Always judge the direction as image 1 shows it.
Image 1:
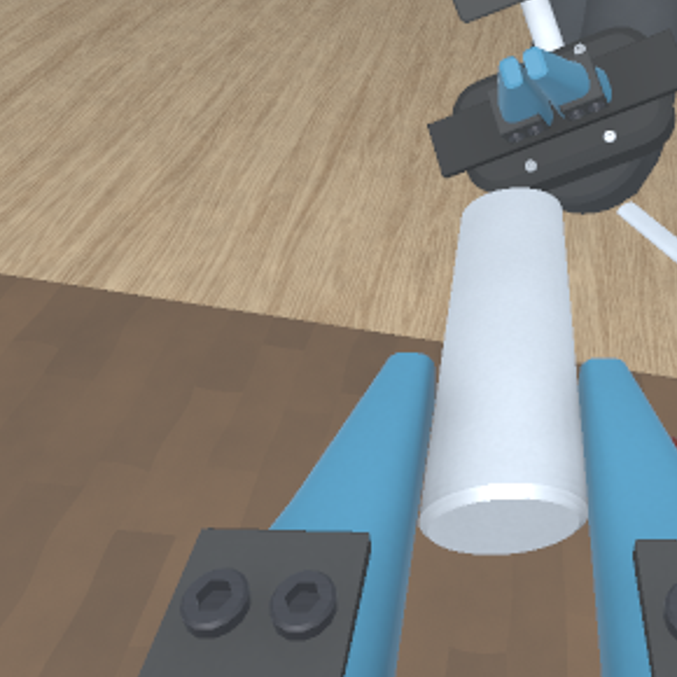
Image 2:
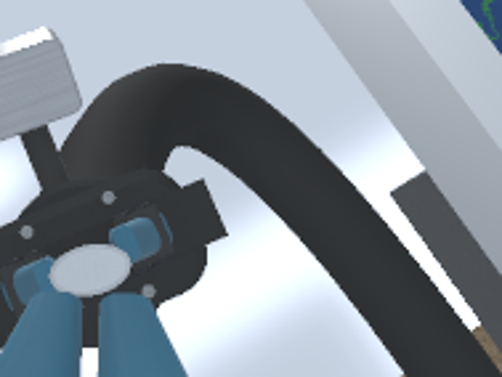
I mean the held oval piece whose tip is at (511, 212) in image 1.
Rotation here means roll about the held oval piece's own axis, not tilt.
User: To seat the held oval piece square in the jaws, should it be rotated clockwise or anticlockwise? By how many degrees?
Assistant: clockwise, 11°
